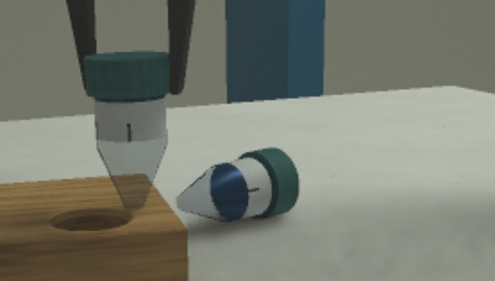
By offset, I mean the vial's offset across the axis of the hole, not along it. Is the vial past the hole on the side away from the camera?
Yes
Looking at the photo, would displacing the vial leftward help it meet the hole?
Yes
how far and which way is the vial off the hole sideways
14.4 mm right
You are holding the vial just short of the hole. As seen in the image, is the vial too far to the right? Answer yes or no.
Yes
